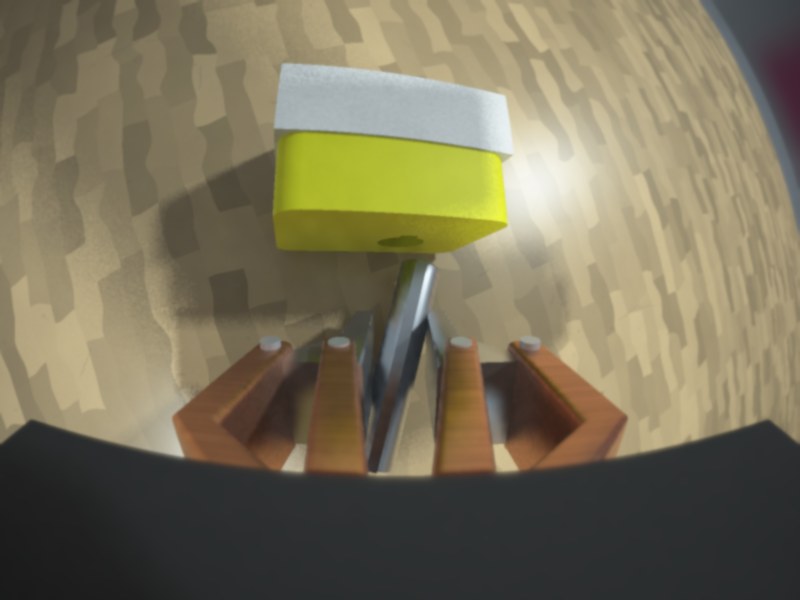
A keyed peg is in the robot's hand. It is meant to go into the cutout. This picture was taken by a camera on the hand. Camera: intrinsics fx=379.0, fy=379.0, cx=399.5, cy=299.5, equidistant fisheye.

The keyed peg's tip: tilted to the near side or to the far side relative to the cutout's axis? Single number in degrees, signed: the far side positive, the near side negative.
7.2

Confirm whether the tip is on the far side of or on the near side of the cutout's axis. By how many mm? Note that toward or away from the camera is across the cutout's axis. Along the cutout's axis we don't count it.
Far side, 5 mm

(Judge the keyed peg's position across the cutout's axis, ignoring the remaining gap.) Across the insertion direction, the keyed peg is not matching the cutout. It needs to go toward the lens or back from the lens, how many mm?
Toward the lens, 5 mm.

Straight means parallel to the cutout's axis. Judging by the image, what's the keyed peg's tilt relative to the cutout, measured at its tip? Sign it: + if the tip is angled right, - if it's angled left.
14.9°

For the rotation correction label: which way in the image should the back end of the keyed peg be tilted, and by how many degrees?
Right, 14.9°

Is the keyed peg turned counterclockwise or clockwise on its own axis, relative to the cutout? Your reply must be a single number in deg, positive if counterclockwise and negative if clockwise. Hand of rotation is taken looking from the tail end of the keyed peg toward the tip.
16.6

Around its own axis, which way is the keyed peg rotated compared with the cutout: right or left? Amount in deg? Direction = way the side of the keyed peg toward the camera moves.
Left, 16.6°
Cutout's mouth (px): (400, 242)
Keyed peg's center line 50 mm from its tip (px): (380, 435)
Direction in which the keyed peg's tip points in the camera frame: [0.23, -0.96, 0.17]
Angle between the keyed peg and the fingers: 64.0°
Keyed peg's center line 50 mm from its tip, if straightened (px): (425, 435)
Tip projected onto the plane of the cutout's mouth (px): (420, 245)
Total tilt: 16.5°
